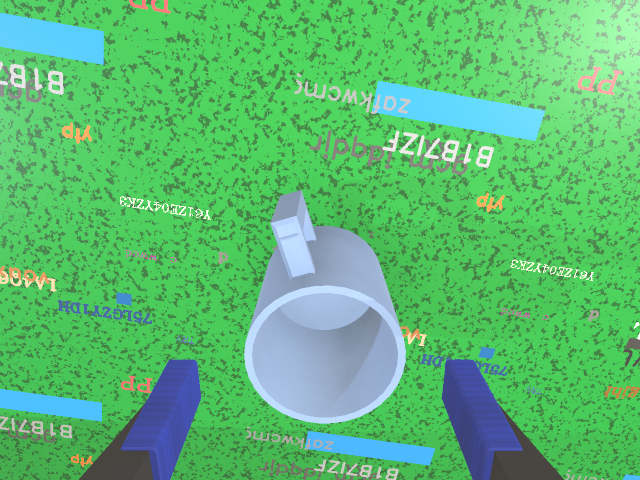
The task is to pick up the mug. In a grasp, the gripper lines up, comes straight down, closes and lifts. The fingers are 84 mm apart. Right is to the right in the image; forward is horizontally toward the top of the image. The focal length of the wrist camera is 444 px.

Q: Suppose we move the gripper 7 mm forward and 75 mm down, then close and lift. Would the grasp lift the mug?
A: Yes

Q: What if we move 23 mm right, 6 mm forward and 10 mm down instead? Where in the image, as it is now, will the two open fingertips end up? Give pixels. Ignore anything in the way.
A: [269, 347] and [501, 347]

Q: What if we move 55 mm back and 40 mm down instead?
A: [232, 423] and [410, 423]
